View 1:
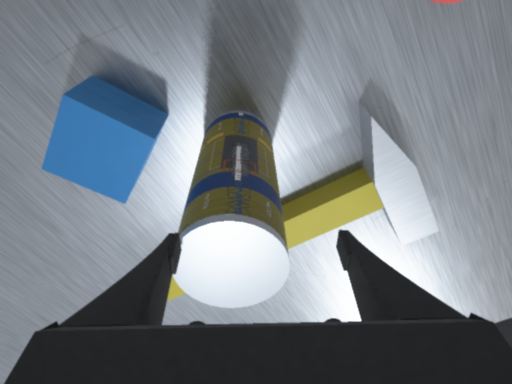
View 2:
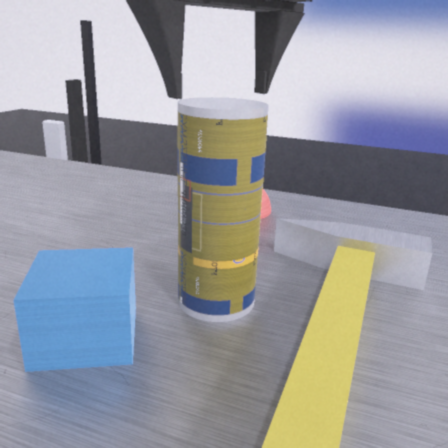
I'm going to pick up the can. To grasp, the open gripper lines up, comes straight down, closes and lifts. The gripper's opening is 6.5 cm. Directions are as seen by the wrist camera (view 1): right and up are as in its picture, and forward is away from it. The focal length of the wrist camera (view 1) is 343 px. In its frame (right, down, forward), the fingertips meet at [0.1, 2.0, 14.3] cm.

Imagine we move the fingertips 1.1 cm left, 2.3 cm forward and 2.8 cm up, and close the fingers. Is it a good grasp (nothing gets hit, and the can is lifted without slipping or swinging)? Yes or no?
No

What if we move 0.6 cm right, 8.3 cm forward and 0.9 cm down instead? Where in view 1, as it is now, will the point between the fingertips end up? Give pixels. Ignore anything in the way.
[267, 236]

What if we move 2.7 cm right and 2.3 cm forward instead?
[314, 232]

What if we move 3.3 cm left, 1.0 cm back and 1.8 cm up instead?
[173, 196]

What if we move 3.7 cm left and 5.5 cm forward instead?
[194, 226]

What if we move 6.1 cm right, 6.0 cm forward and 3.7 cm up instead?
[361, 162]

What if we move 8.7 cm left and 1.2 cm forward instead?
[65, 235]

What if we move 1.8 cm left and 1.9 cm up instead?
[216, 193]
